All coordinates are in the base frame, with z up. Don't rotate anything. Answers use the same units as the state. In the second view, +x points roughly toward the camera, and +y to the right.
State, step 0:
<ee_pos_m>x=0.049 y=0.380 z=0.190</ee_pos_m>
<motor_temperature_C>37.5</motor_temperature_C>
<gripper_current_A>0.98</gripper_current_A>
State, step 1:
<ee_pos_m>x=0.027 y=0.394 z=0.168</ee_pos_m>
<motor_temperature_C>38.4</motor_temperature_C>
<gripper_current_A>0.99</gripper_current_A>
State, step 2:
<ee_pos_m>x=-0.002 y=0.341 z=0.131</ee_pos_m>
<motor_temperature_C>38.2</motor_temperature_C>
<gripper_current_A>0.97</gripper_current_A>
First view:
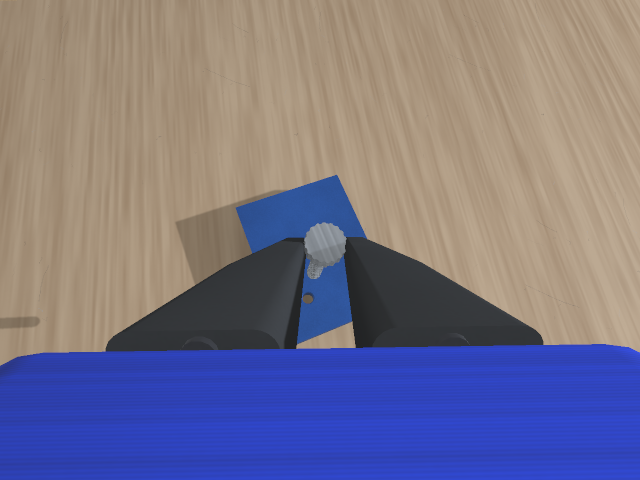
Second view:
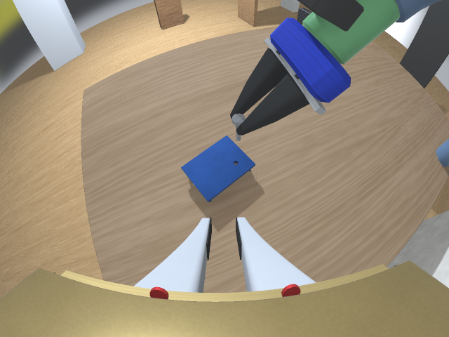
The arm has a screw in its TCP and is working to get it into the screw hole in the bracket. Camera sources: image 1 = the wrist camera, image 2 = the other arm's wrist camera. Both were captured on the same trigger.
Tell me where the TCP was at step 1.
x=0.027 y=0.394 z=0.168

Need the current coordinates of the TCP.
x=-0.002 y=0.341 z=0.131

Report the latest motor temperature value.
38.2 C

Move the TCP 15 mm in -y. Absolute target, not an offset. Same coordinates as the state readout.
x=-0.002 y=0.326 z=0.131
